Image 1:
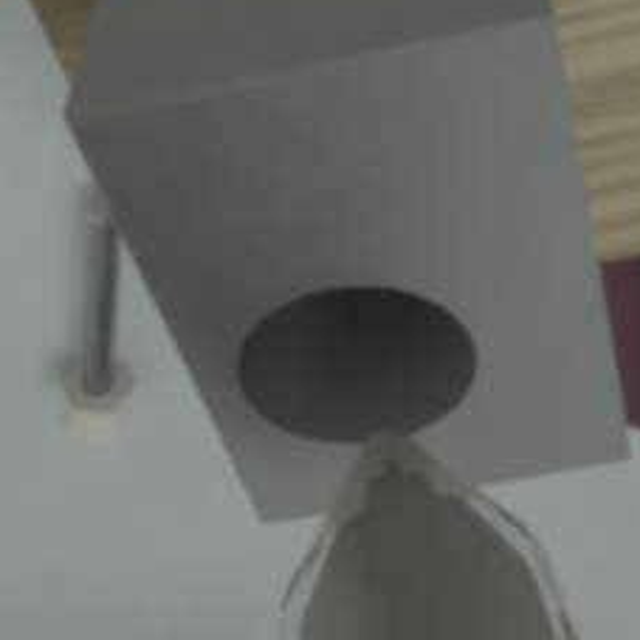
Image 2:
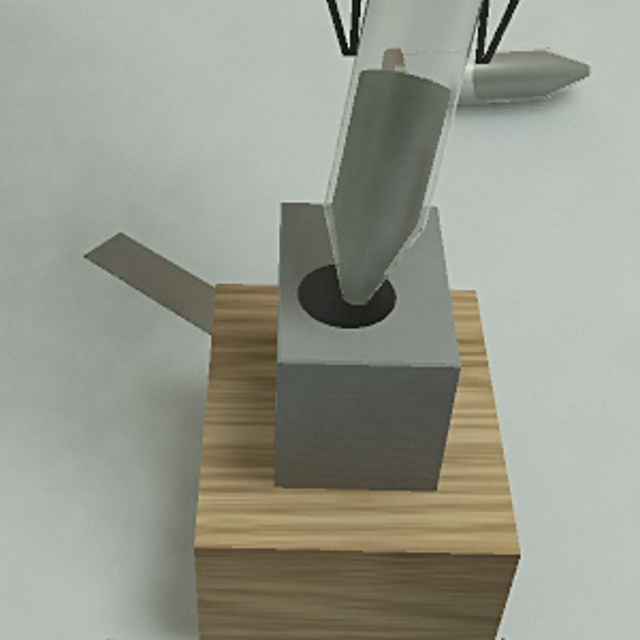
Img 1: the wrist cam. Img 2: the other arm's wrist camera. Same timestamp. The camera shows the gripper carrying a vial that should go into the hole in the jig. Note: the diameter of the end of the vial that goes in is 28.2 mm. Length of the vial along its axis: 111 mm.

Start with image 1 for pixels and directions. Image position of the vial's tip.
(388, 455)
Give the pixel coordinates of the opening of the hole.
(357, 369)
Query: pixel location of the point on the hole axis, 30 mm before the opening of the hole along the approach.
(364, 624)
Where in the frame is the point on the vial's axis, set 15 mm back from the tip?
(406, 545)
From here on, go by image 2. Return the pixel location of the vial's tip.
(354, 299)
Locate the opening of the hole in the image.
(346, 295)
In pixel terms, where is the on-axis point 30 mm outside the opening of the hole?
(354, 211)
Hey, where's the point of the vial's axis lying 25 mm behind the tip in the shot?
(374, 216)
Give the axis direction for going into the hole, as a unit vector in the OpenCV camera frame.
[-0.02, 0.70, 0.71]
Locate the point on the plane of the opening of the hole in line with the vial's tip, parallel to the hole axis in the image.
(353, 315)
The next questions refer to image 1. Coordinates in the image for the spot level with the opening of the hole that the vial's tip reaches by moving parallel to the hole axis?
(386, 412)
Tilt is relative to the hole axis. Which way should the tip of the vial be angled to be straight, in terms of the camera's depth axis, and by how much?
Toward the camera, 19.1°
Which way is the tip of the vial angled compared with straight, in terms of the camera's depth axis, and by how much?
Away from the camera, 19.1°
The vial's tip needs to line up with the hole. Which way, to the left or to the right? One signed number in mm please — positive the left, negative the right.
3.3
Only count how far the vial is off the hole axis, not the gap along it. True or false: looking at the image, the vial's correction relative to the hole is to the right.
False
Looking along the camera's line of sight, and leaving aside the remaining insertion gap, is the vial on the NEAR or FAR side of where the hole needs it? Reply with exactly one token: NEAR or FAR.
FAR
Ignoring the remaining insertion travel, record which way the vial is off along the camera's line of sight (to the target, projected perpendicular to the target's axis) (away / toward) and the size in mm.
Away, 8.5 mm
